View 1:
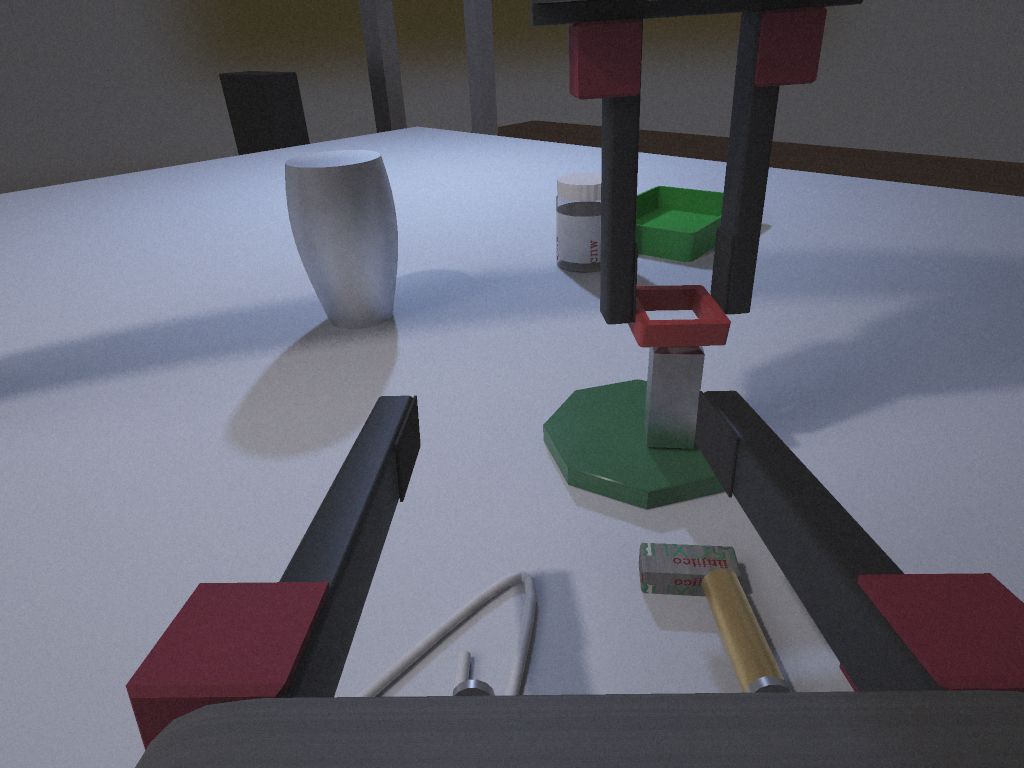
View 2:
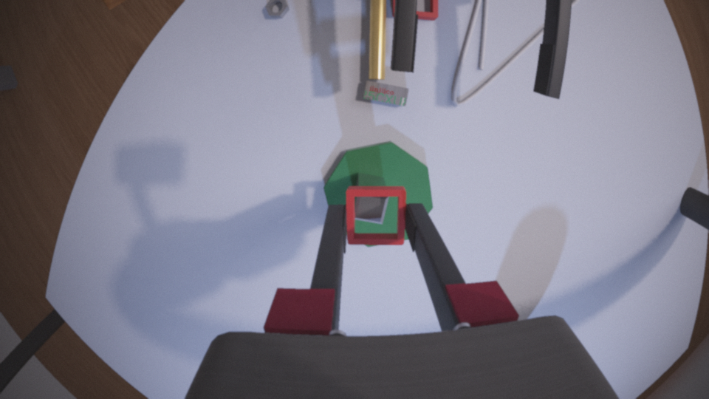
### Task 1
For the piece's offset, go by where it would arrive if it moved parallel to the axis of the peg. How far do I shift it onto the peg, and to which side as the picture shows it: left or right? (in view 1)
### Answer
3.1 mm to the right
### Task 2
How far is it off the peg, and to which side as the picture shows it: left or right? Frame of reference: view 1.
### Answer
3.1 mm to the left
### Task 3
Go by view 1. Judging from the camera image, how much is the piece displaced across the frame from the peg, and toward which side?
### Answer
3.1 mm toward the left
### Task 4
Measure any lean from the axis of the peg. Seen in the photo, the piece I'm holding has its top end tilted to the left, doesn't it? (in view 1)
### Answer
No
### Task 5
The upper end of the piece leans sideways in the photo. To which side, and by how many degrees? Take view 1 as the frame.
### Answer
Right, 4°
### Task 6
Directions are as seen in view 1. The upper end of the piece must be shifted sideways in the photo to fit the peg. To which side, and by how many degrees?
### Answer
Left, 4°
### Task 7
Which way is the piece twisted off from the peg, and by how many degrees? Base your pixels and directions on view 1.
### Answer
Counterclockwise, 12°
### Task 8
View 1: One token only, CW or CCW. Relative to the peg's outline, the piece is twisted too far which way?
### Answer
CCW
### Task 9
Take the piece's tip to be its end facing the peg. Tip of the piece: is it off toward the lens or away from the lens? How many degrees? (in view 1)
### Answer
Away from the lens, 3°
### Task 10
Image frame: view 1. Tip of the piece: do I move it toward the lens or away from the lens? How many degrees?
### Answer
Toward the lens, 3°
